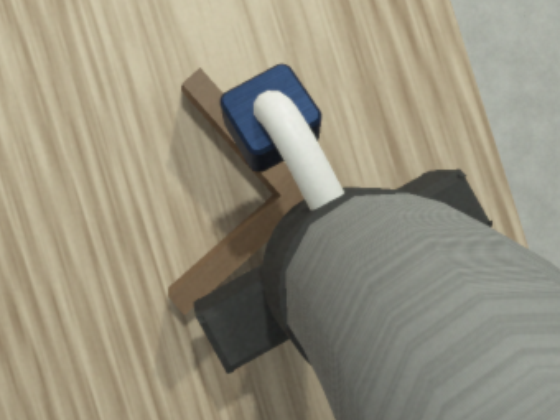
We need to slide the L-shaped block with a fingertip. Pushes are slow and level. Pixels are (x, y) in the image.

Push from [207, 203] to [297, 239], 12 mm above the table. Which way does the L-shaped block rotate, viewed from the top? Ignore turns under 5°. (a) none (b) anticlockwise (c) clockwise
b
